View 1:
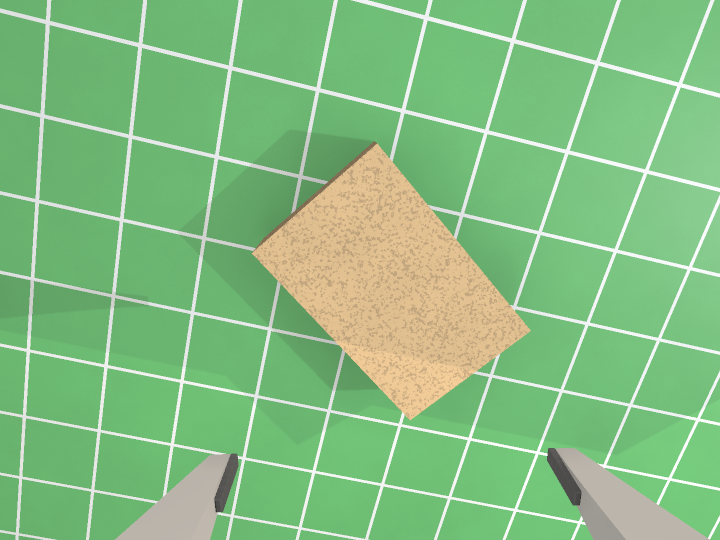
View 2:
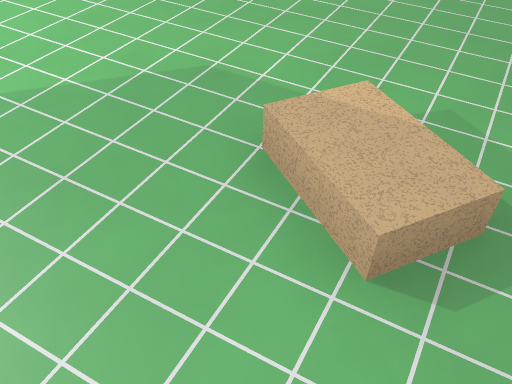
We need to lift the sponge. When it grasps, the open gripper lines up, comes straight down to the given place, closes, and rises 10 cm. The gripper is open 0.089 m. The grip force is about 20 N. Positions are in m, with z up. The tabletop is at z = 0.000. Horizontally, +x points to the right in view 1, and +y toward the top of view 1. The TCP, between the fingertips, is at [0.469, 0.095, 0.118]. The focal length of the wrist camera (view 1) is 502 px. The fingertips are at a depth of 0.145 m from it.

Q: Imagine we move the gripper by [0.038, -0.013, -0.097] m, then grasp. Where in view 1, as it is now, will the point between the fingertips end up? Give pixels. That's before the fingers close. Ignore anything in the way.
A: [457, 351]

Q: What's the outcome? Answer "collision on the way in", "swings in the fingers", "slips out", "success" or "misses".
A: collision on the way in

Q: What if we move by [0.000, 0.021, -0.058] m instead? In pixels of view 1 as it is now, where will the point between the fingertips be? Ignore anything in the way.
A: [382, 314]

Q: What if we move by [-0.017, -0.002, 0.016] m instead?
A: [332, 505]

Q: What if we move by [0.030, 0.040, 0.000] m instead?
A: [506, 326]

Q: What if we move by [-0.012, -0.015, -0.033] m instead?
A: [351, 434]

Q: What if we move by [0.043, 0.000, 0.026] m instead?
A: [580, 522]

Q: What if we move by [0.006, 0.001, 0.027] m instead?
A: [428, 524]

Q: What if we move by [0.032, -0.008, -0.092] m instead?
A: [446, 345]
